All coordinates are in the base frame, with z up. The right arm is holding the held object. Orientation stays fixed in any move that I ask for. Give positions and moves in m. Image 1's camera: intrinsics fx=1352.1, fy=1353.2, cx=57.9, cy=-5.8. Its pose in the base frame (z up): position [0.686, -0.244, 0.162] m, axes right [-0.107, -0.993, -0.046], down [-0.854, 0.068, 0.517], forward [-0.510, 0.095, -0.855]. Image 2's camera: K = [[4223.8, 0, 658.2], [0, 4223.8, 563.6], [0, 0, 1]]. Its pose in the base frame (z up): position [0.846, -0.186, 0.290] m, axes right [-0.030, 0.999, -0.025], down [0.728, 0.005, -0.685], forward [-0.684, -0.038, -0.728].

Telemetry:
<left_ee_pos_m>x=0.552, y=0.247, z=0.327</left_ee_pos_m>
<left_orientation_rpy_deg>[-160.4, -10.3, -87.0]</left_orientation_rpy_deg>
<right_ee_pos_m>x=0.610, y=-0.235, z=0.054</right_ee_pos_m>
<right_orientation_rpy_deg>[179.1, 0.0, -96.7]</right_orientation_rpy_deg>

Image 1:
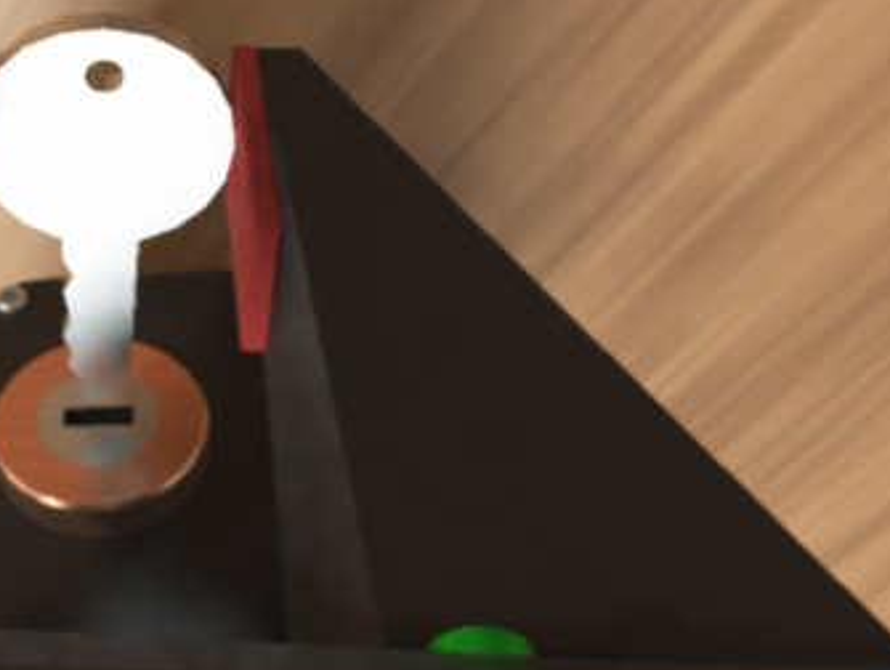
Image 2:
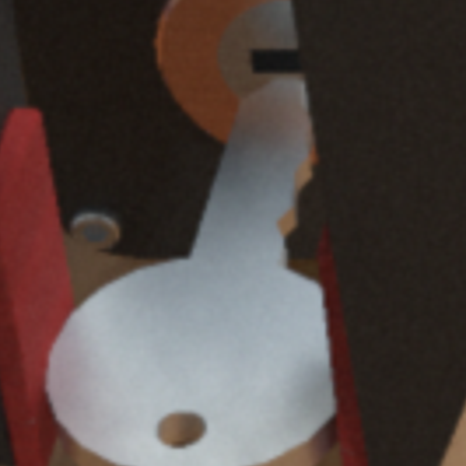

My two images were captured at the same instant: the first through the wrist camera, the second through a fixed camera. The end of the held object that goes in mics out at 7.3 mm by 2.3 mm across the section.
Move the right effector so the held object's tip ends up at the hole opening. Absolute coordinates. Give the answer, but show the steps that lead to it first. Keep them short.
Now at x=0.610, y=-0.235, z=0.054
Move by x=-0.004, y=0.000, z=0.000
x: 0.610 - 0.004 = 0.606
y: -0.235 + 0.000 = -0.235
z: 0.054 + 0.000 = 0.054
Final answer: x=0.606, y=-0.235, z=0.054

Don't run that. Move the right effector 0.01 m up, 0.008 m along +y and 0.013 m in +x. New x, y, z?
x=0.623, y=-0.227, z=0.064
